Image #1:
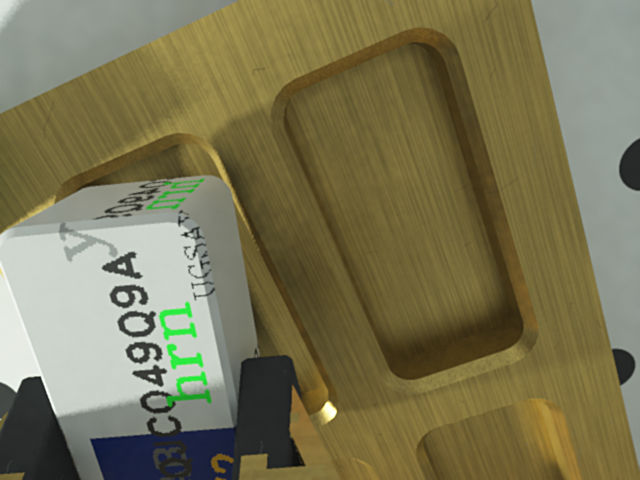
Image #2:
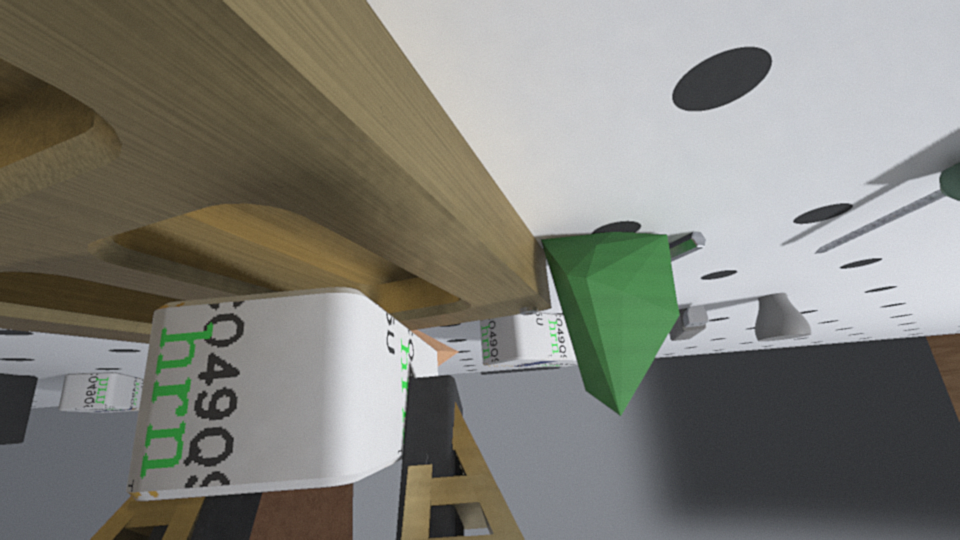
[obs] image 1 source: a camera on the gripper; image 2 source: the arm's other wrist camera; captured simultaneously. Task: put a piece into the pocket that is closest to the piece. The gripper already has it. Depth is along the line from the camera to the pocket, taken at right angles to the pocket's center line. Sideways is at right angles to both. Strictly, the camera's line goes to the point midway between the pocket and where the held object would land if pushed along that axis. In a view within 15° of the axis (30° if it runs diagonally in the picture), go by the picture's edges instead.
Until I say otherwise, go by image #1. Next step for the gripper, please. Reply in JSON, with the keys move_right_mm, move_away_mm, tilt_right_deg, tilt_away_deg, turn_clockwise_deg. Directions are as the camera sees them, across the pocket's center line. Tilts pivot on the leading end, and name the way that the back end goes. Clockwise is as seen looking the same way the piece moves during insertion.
{"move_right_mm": 1.3, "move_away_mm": -1.3, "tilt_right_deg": 0, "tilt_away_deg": 0, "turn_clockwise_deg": -17}
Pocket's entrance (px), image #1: (207, 315)
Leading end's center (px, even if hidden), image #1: (187, 343)
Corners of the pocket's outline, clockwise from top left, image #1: (54, 198), (197, 135), (336, 413), (215, 452)
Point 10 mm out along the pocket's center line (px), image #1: (195, 344)
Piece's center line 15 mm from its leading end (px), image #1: (160, 400)
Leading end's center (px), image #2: (343, 334)
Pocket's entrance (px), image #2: (335, 288)
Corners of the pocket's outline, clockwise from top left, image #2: (88, 253), (258, 204), (469, 308), (368, 324)
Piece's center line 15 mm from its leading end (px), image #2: (341, 424)
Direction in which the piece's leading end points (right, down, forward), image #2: [-0.08, -0.95, 0.31]
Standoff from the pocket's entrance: 9 mm
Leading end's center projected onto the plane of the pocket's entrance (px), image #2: (344, 287)
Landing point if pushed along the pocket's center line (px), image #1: (199, 317)
